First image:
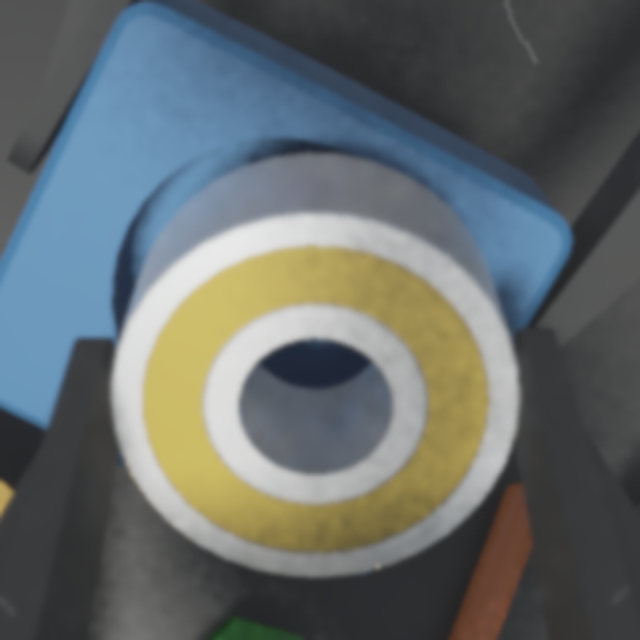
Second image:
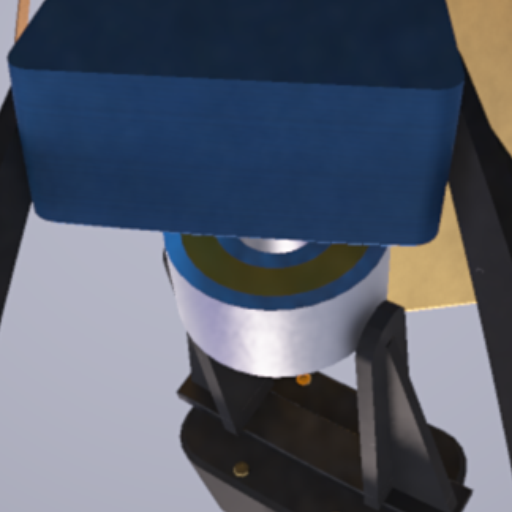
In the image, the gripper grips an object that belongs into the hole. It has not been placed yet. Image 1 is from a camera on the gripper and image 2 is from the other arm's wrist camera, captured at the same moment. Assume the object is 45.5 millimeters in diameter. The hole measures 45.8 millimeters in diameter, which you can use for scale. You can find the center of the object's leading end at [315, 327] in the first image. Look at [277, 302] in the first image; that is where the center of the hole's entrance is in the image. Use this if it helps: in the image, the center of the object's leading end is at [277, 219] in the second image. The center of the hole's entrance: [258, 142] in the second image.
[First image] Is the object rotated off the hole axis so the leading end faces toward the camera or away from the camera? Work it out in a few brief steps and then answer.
If it were straight, the object would be seen about 17° from end-on
It's seen about 24° from end-on
Its tail end leans 24 - 17 = 7° away from the camera, so its leading end points toward the camera
=> Toward

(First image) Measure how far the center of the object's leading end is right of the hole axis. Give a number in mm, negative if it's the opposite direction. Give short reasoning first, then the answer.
Leading end at [315, 327], hole at [277, 302]
Gap along the axis ≈ 16.0 mm
Pushed straight in, it lands at [316, 294]
Its miss has a component of 37.6 px right
Scale that way ≈ 7.35 px/mm
Offset = 37.6 / 7.35 = 5.1 mm
=> +5.1

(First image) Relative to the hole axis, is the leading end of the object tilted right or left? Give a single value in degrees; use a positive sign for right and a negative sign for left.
-1

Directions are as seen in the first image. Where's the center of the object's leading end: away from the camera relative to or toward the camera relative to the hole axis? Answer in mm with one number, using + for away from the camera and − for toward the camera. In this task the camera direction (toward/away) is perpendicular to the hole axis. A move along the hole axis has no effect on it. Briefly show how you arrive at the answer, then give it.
The first image: leading end at [315, 327], hole at [277, 302]
The second image: leading end at [277, 219], hole at [258, 142]
Let g be the gap along the axis, d the offset away from the first image's camera, and s the offset to the right in the first image
s ≈ 5.1 mm
In the first image it looks 2.6 mm out along the axis: 0.27 g + 0.96 d - 0.05 s = 2.6
In the second image it looks 15.3 mm out along the axis: 0.81 g - 0.51 d + 0.27 s = 15.3
Solving: g = 16.2 mm, d = -1.6 mm
=> -1.6

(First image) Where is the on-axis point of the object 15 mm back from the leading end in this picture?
[315, 380]

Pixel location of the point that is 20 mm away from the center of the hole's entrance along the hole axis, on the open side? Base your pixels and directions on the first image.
[272, 346]

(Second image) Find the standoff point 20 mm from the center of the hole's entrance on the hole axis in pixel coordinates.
[258, 222]

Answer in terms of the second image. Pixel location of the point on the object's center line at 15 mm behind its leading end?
[280, 268]

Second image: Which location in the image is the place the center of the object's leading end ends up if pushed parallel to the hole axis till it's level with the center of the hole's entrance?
[278, 154]
